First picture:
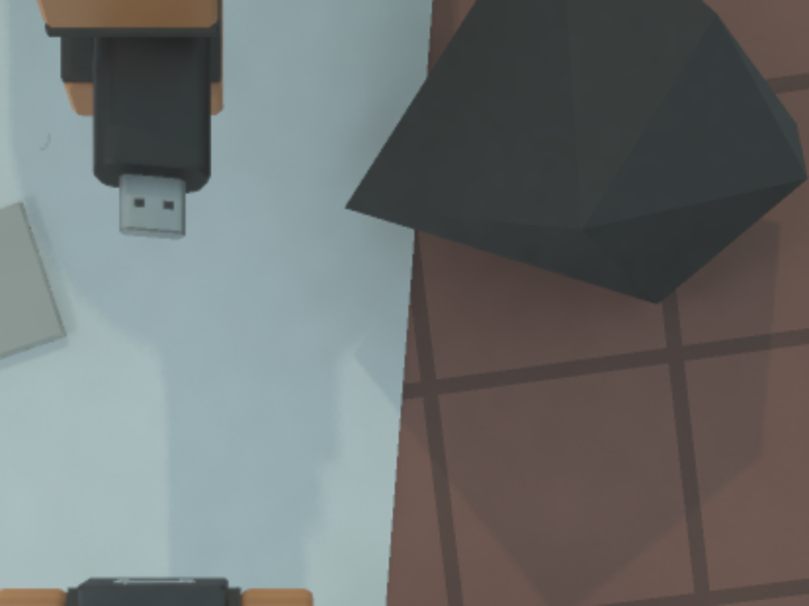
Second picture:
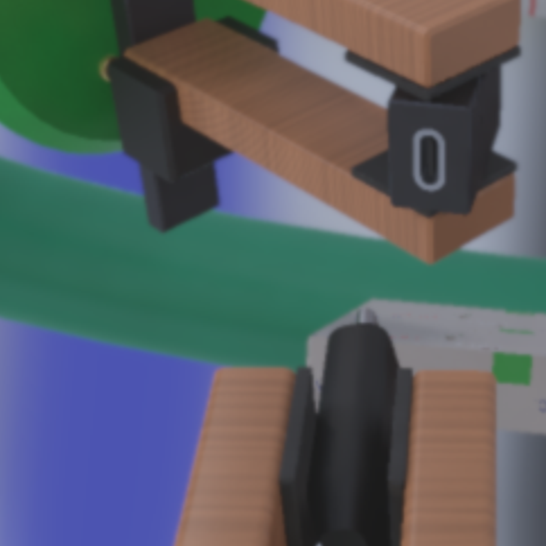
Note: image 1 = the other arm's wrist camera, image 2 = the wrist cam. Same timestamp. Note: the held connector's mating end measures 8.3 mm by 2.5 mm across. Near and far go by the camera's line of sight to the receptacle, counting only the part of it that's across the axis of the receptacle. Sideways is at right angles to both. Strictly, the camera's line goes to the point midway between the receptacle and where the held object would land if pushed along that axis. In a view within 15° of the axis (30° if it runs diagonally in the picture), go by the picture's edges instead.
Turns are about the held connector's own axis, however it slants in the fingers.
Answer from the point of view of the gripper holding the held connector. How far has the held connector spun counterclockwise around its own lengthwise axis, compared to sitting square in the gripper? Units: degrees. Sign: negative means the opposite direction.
13
